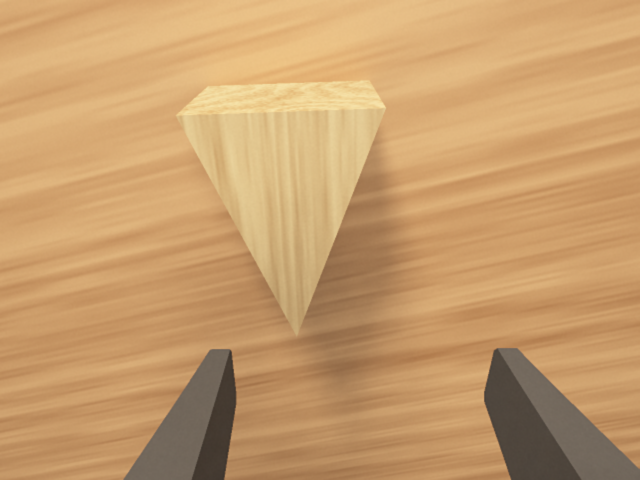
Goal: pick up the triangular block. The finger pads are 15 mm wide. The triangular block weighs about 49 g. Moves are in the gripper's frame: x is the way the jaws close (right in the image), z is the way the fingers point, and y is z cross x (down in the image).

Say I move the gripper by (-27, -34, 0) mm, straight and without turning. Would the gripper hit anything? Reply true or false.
false

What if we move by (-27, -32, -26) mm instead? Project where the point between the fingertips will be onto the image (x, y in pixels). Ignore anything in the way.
(186, 337)

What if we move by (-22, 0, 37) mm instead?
(271, 280)

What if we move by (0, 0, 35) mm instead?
(350, 283)
